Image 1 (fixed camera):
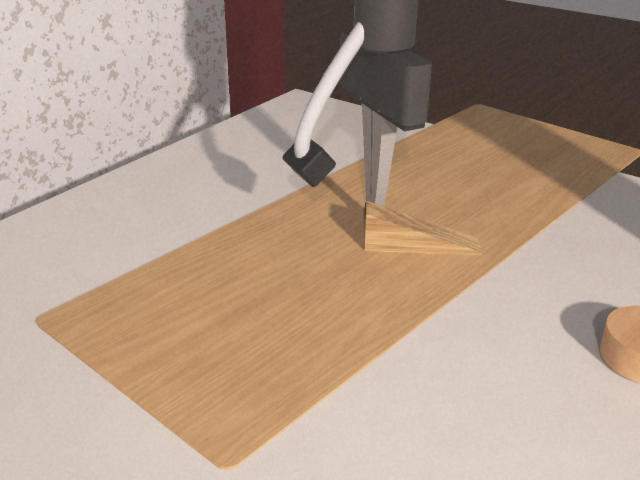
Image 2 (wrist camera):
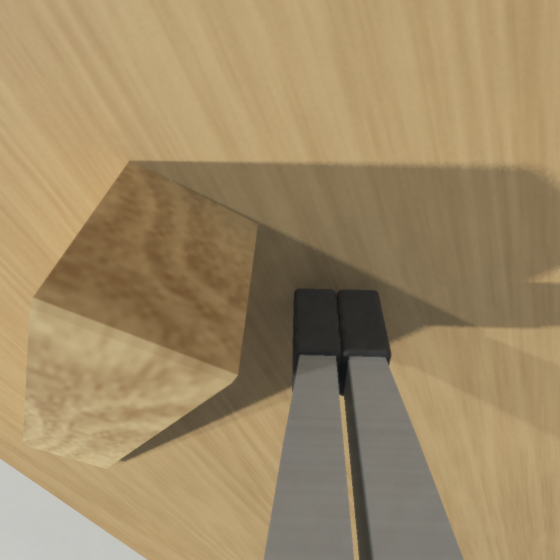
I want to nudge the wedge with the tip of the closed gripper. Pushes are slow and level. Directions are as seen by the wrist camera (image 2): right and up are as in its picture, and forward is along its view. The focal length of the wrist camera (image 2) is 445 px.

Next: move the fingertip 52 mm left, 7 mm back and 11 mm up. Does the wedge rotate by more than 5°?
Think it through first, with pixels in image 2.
The push goes from (333, 311) to (91, 262).
In image 2, it goes mostly left.
The center of mass is at (117, 359). Projected to the push's height, it's at (129, 329).
The push's line passes above the center of mass.
Pushing left, above the center of mass, turns it counterclockwise.
Answer: Yes.

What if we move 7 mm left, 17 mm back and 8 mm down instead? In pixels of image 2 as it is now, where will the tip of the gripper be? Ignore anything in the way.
(304, 358)
